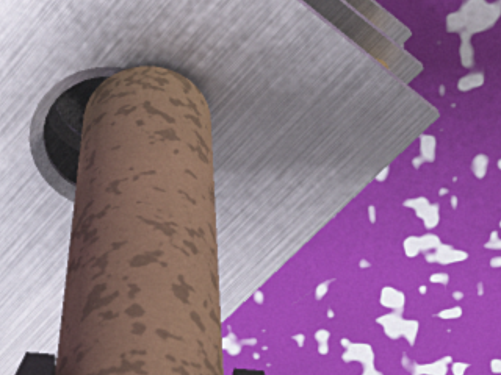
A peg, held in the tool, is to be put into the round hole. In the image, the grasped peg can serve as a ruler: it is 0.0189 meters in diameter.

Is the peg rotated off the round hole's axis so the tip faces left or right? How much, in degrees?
Left, 1 deg

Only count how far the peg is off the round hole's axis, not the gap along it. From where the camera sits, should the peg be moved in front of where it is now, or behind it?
behind

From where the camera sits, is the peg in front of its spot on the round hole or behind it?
in front

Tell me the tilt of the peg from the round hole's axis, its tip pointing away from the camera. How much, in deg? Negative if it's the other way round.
-2
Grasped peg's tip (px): [147, 124]
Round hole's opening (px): [108, 140]
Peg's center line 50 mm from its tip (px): [140, 322]
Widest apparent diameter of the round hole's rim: 134 px
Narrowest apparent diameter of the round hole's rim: 119 px
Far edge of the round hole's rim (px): [104, 198]
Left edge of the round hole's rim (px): [42, 135]
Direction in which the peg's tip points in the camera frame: [0.07, -0.56, 0.83]
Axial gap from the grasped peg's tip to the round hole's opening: 1.7 mm
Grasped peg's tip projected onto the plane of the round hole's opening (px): [147, 119]
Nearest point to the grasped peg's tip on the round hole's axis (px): [108, 145]
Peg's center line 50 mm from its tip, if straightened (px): [134, 309]
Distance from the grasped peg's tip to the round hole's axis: 6.9 mm
